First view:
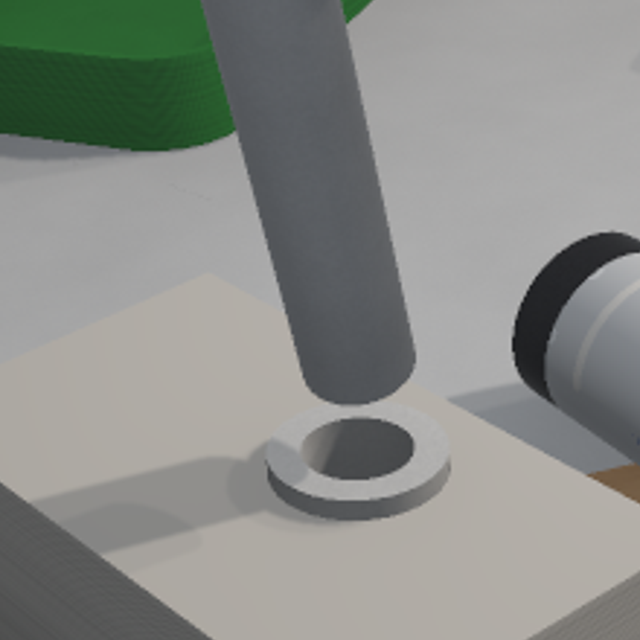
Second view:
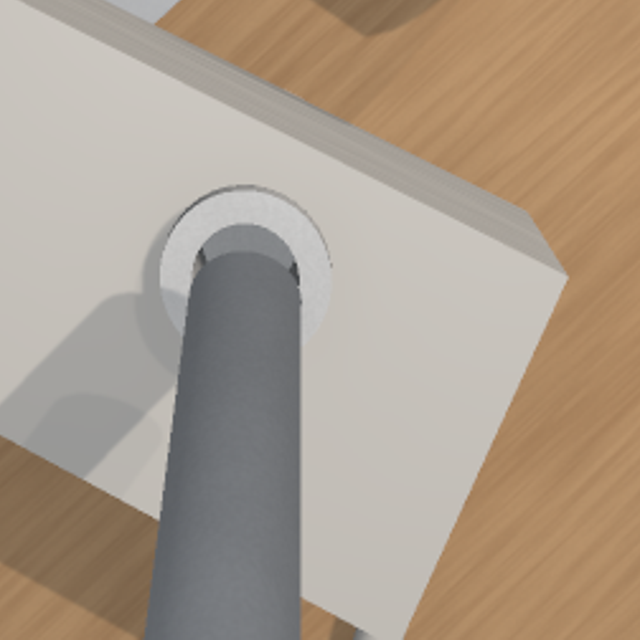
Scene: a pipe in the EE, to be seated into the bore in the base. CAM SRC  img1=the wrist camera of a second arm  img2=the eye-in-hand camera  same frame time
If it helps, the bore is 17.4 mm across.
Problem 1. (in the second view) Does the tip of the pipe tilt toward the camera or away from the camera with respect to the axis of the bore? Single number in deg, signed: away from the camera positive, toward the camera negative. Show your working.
If it were straight, the pipe would be seen about 18° from end-on
It's seen about 35° from end-on
Its tail end leans 35 - 18 = 17° away from the camera, so its tip points toward the camera
Answer: -17
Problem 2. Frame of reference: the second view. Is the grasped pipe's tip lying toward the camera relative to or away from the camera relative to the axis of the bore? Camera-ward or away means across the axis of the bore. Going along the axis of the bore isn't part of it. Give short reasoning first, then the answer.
The second view: tip at (245, 301), bore at (245, 278)
The first view: tip at (358, 362), bore at (357, 448)
Let g be the gap along the axis, d the offset away from the second view's camera, and s the offset to the right in the second view
s ≈ 0.3 mm
In the second view it looks 3.2 mm out along the axis: 0.3 g + 0.96 d = 3.2
In the first view it looks 12.7 mm out along the axis: 0.84 g - 0.47 d - 0.28 s = 12.7
Solving: g = 14.5 mm, d = -1.2 mm
Answer: Toward
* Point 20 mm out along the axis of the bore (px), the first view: (351, 334)
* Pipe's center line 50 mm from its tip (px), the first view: (297, 107)
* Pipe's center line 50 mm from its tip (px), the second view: (227, 568)
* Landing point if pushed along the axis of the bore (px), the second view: (248, 271)
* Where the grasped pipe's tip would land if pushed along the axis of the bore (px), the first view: (363, 445)
